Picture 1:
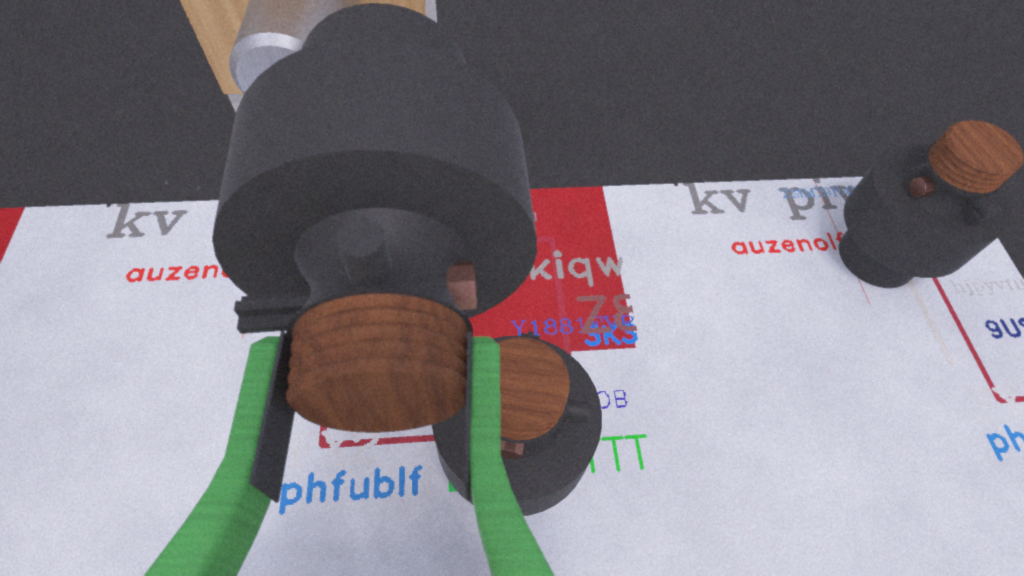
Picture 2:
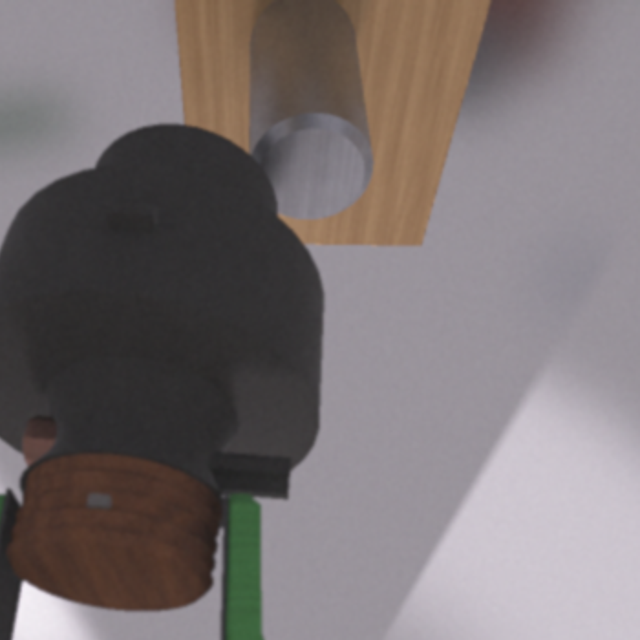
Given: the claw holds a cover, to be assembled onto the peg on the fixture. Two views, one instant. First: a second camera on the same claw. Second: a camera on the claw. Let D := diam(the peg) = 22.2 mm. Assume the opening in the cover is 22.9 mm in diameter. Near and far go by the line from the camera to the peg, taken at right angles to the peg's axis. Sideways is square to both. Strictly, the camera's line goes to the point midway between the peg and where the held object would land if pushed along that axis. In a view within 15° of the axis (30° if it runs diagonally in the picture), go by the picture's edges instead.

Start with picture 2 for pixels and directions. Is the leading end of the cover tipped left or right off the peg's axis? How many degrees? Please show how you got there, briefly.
Leading end at [185, 207]
50 mm back along its center line: [137, 444]
If it were straight, that would be at [167, 445]
The difference has a component of 29.7 px left
At about 7.11 px/mm, that's 29.7 / 7.11 = 4.2 mm
Its rear end leans asin(4.2 / 50) = 5° that way, so its leading end points right
Answer: Right, 5°
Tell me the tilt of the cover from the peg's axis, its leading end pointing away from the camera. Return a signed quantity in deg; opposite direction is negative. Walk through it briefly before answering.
Leading end at [185, 207]
50 mm back along its center line: [137, 444]
If it were straight, that would be at [167, 445]
The difference has a component of 0.0 px towards the camera
At about 3.76 px/mm, that's 0.0 / 3.76 = 0.0 mm
Its rear end leans asin(0.0 / 50) = 0° that way
Answer: 0
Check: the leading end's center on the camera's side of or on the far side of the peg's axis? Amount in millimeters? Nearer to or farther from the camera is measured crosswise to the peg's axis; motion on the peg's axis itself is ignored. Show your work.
Picture 2: leading end at [185, 207], peg at [311, 176]
Picture 1: leading end at [386, 78], peg at [283, 84]
Let g be the gap along the axis, d the offset away from picture 2's camera, and s the offset to the right in picture 2
s ≈ -22.5 mm
In picture 2 it looks 3.1 mm out along the axis: 0.61 g + 0.78 d + 0.11 s = 3.1
In picture 1 it looks -8.2 mm out along the axis: 0.68 g - 0.65 d + 0.33 s = -8.2
Solving: g = 3.3 mm, d = 4.6 mm
Answer: Far side, 4.6 mm
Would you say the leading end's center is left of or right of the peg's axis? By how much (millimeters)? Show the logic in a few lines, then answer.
Leading end at [185, 207], peg at [311, 176]
Gap along the axis ≈ 3.2 mm
Pushed straight on, it lands at [186, 195]
Its miss has a component of 125.0 px left
Scale that way ≈ 5.56 px/mm
Offset = 125.0 / 5.56 = 22.5 mm
Answer: Left, 22.5 mm
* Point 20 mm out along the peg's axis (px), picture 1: [265, 153]
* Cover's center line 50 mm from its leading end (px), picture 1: [383, 285]
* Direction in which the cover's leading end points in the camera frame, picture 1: [-0.10, -0.85, 0.52]
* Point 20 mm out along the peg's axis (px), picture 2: [317, 256]
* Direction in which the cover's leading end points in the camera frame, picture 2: [0.07, -0.84, 0.53]
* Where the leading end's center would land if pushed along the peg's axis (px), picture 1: [387, 67]
